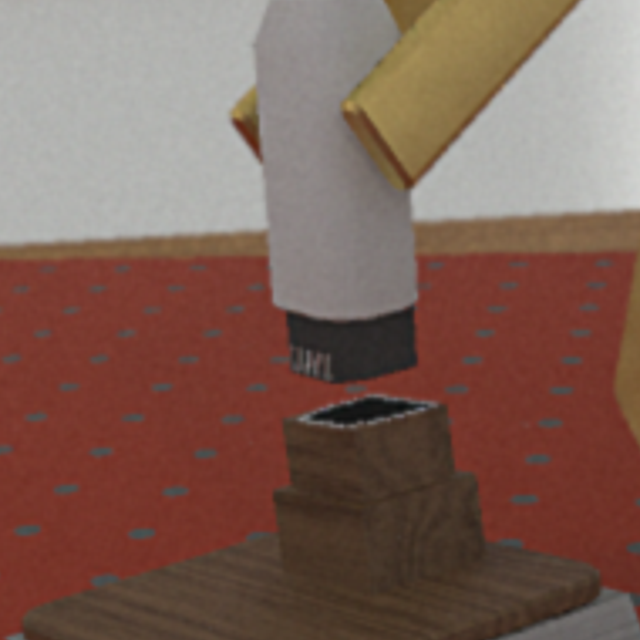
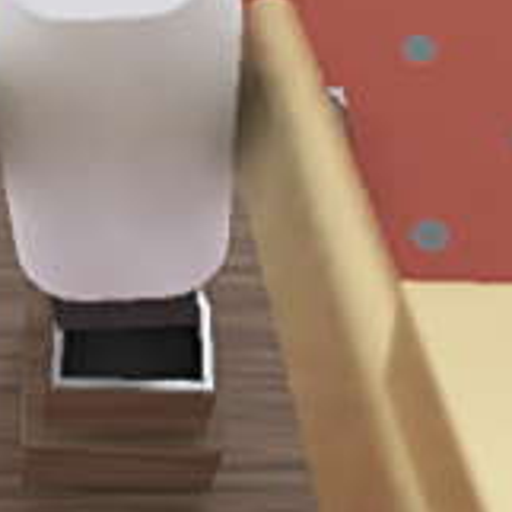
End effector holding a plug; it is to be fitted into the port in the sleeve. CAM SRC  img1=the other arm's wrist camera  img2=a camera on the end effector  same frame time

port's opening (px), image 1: (363, 411)
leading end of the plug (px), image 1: (349, 368)
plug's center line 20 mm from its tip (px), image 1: (339, 225)
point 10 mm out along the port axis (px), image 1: (353, 341)
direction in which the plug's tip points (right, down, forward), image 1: [0.09, 0.96, 0.28]
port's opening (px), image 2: (131, 319)
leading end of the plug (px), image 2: (124, 269)
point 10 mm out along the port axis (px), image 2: (140, 275)
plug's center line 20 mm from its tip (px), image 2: (118, 168)
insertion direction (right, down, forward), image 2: [-0.06, 0.50, 0.86]
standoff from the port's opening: 6.7 mm
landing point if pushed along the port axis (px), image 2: (119, 298)
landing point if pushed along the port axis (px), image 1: (355, 416)
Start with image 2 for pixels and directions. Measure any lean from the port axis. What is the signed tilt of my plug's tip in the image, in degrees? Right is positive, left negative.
6°
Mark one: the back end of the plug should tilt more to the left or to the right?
right
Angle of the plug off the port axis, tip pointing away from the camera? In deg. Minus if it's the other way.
1
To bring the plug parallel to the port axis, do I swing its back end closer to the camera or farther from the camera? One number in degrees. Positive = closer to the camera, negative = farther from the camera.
-1
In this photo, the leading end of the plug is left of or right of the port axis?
left
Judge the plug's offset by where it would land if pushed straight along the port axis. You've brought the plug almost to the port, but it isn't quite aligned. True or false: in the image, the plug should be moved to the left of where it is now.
False
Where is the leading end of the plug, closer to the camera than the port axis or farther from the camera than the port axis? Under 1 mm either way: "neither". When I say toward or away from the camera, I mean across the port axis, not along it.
farther
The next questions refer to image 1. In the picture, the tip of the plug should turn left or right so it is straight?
right
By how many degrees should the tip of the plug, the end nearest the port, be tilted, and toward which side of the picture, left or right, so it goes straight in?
4° to the right
